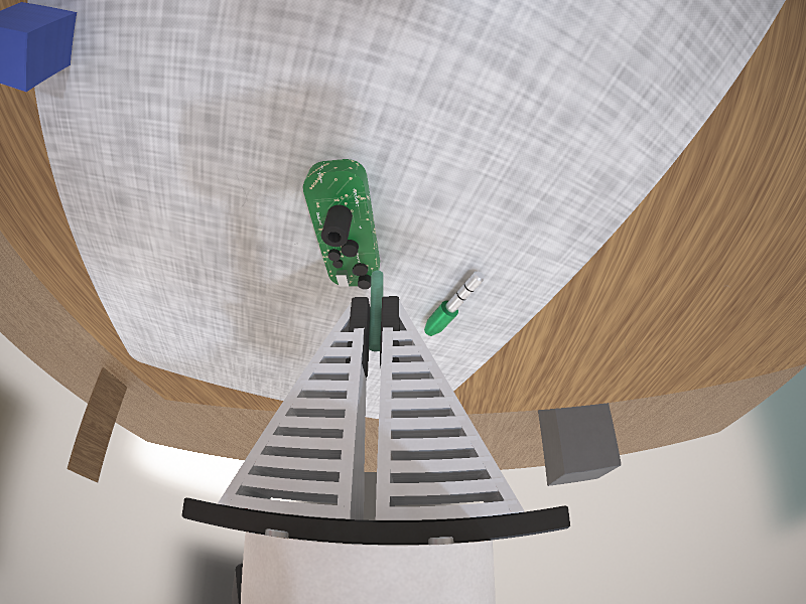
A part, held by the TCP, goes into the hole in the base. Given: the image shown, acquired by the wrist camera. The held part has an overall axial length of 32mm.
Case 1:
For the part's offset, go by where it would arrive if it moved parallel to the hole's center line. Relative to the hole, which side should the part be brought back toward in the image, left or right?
Left
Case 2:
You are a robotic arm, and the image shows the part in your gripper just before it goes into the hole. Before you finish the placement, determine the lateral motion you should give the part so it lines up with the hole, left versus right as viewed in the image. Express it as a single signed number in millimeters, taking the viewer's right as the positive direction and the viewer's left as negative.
-18 mm
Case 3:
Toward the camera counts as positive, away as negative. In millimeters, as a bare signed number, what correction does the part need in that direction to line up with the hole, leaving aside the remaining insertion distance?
5
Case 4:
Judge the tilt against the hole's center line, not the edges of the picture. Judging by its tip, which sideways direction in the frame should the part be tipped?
Right
